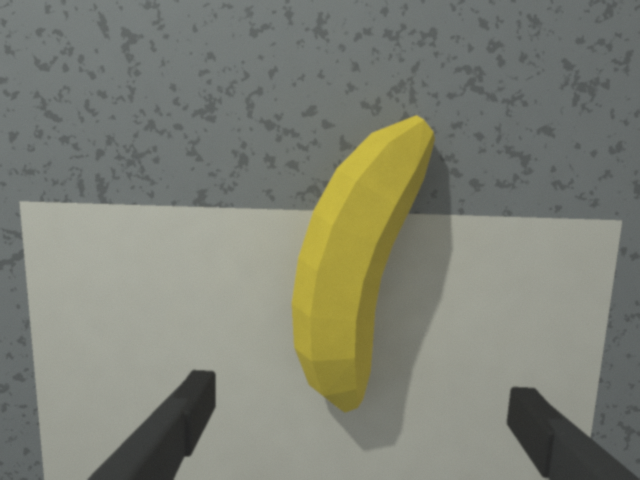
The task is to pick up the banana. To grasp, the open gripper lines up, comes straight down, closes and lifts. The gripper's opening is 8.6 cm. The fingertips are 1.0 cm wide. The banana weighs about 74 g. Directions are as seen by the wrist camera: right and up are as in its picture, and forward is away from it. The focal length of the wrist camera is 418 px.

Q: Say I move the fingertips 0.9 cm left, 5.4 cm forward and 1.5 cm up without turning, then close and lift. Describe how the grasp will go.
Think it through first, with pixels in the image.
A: Open fingertips: [226, 309] and [428, 318]
Their height above the table: 1.2 cm
Way in: clear.
The fingers overlap it by 1.8 cm from their tips.
Width at the pads: 3.4 cm
Once gripped, the pads press on it head-on.
Weight: about 74 g
Center of mass: [350, 269], 1.9 cm horizontally from the middle of where it's gripped
The pads can hold that.
Answer: It's held firmly, and lifts cleanly.

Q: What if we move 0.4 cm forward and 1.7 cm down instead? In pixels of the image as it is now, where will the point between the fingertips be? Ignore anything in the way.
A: [359, 449]

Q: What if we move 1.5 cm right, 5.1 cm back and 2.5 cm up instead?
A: [477, 367]

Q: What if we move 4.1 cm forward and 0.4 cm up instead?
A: [350, 349]
